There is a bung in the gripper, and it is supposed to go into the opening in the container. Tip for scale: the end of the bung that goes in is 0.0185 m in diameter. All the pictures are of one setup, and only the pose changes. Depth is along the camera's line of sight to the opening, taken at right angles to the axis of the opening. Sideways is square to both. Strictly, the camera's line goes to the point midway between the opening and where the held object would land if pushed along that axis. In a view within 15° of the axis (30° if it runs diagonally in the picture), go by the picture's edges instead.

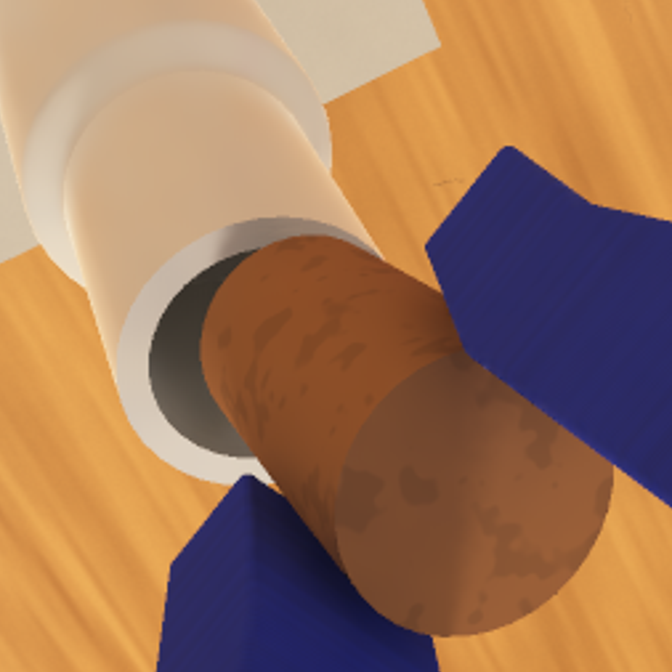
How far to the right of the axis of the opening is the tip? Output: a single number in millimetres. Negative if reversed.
3.2

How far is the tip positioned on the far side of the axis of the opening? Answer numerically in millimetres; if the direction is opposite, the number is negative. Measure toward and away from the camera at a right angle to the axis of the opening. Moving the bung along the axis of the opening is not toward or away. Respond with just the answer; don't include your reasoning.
-1.0

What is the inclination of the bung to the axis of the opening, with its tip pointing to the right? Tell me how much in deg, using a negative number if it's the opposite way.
-10

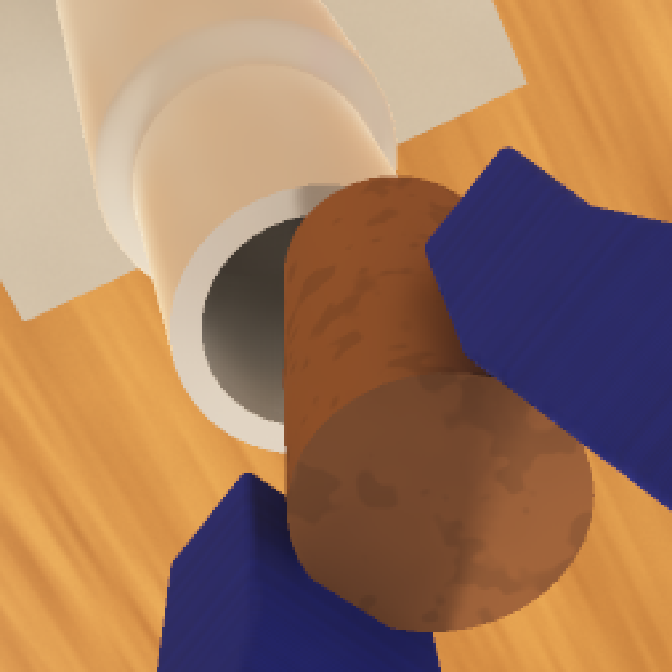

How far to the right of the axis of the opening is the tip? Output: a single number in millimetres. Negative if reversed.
7.2

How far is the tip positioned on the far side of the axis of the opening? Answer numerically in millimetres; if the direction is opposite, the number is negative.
-3.8

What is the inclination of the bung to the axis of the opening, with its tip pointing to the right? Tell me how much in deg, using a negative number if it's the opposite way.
8

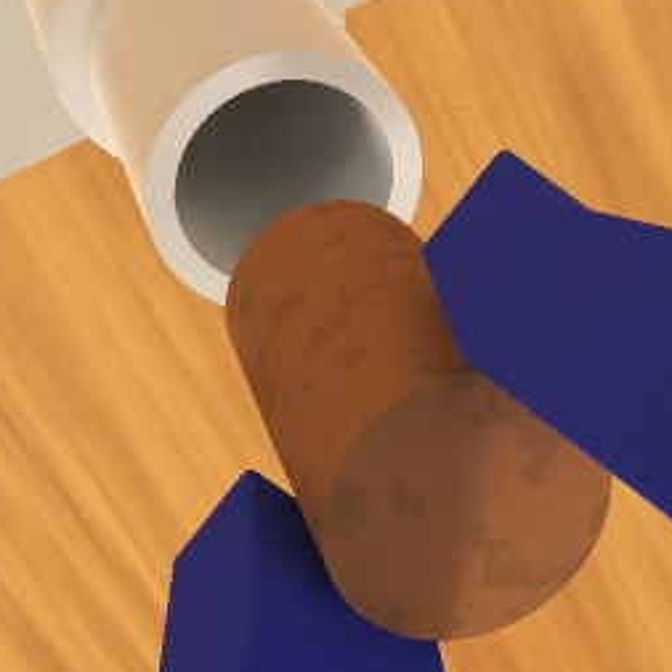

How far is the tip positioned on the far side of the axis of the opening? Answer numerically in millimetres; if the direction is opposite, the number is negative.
3.5

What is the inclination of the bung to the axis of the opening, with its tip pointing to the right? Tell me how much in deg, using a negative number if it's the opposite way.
-2

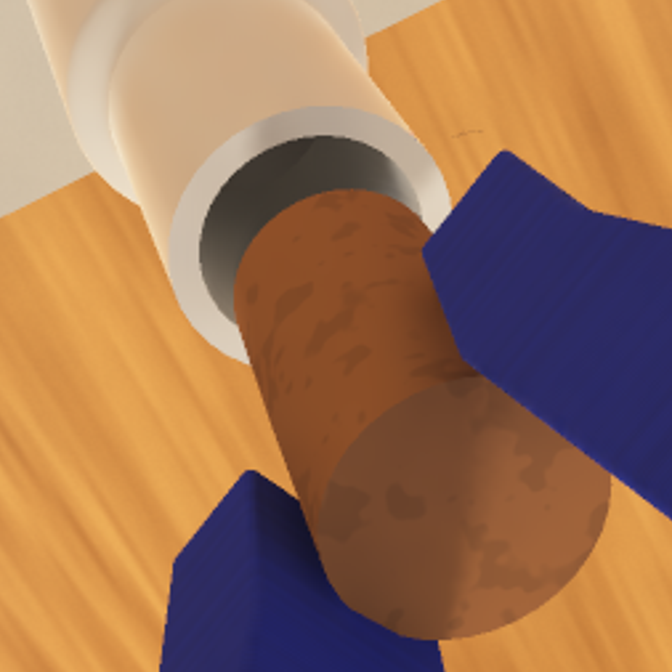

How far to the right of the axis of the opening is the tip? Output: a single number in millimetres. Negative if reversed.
0.0

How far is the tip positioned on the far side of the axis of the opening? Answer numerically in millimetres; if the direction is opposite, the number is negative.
0.0

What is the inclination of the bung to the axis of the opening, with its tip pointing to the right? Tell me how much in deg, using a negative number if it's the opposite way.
0

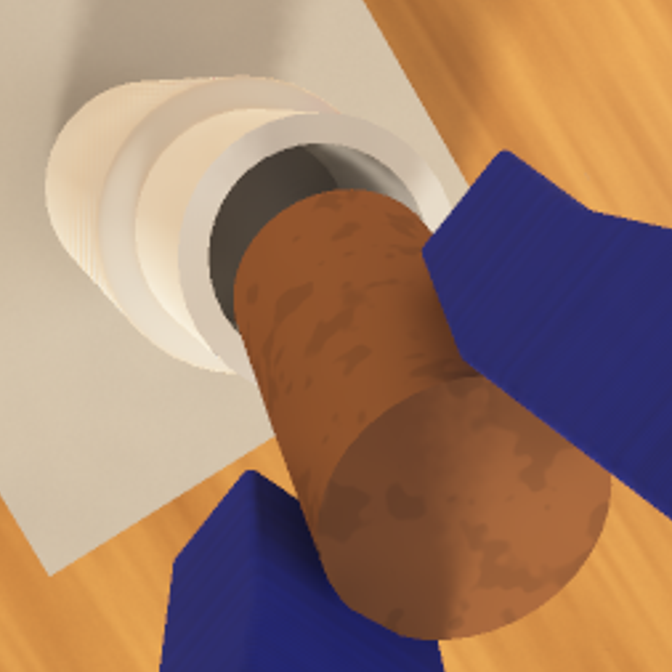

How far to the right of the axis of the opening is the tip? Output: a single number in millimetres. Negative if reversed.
-0.9

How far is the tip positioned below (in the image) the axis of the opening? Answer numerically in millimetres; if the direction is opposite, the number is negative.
1.6

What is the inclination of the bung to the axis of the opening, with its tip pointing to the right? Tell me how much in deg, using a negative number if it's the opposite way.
-3

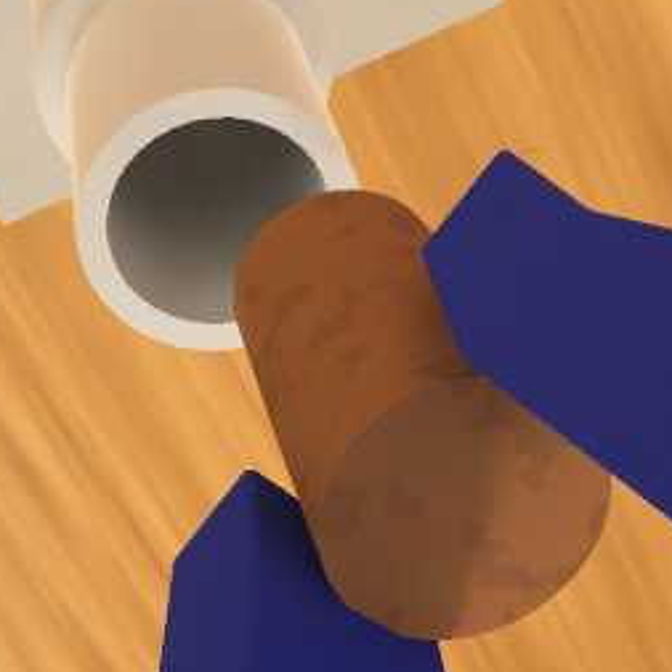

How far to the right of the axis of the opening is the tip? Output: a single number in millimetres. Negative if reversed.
7.8

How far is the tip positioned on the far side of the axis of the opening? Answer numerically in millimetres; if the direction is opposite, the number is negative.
2.5

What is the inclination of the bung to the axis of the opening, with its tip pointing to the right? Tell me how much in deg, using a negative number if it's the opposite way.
-6

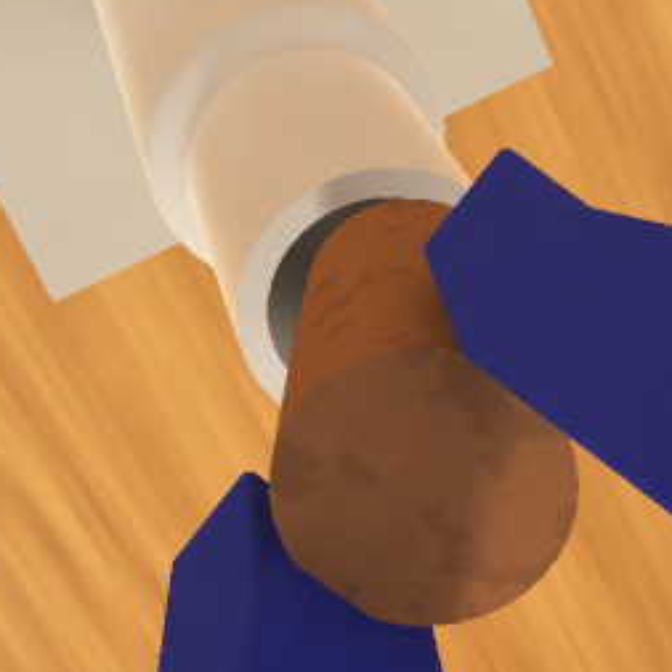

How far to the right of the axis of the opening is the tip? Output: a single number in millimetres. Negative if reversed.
2.5

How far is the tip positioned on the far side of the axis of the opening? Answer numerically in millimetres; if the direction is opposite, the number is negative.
-2.8

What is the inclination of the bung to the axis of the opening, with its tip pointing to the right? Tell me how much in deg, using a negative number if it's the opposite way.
10
